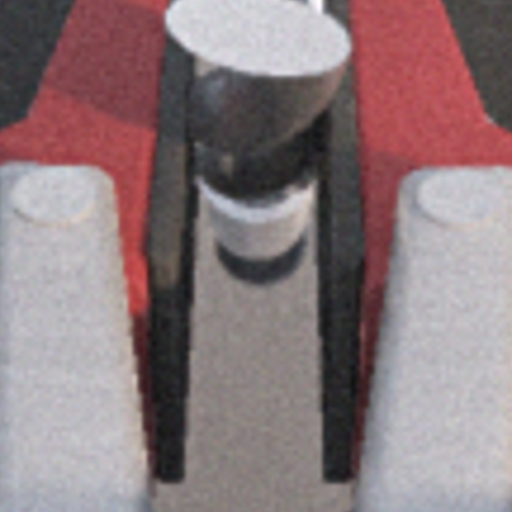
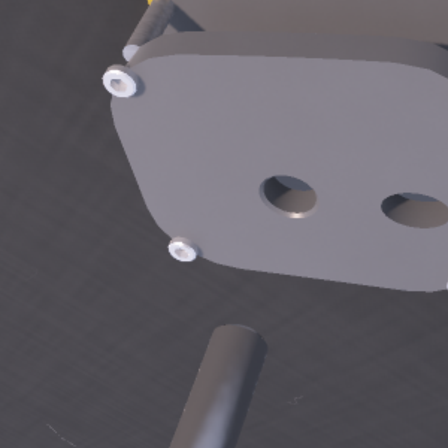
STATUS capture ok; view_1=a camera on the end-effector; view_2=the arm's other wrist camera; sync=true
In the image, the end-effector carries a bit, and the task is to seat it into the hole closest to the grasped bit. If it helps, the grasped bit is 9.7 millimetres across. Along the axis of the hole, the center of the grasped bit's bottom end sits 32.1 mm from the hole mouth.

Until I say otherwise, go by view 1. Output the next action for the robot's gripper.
It's lined up and straight, so slide it straight in.
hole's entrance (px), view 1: (257, 241)
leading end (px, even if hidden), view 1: (257, 214)
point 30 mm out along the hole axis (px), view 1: (258, 216)
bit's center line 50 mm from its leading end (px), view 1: (257, 145)
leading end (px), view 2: (241, 337)
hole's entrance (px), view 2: (288, 197)
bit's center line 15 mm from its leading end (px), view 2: (214, 414)
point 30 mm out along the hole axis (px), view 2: (245, 326)
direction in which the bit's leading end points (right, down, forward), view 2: [0.37, -0.81, 0.46]
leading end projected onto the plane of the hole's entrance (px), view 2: (289, 197)
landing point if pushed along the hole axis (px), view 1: (257, 241)
